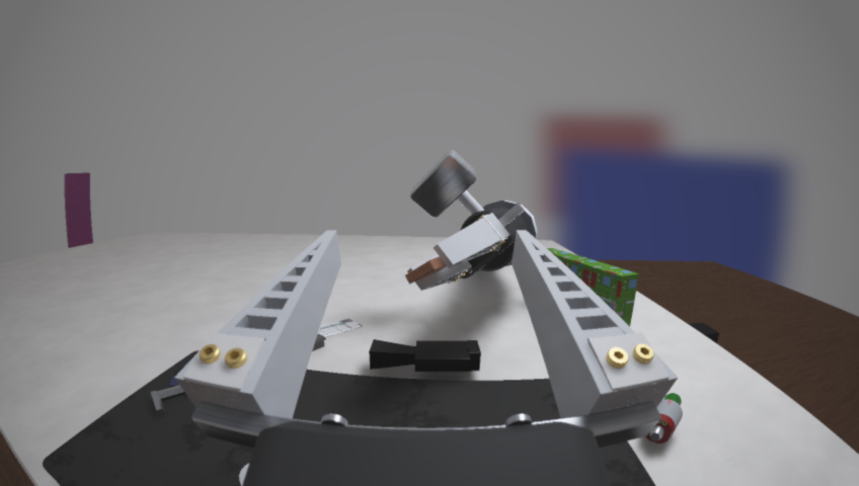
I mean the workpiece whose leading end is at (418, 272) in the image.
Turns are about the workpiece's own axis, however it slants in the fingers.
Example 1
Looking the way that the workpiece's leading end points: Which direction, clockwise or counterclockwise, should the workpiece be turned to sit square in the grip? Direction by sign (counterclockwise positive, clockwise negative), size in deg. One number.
-8.7

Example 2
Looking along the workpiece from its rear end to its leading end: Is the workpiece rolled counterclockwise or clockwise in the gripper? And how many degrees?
Counterclockwise, 8.7 deg

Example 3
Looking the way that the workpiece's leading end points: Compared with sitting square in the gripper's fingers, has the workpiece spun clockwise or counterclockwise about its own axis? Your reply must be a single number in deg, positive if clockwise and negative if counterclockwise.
-8.7

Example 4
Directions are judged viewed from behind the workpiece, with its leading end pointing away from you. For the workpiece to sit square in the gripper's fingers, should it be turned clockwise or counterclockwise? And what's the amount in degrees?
Clockwise, 8.7 deg
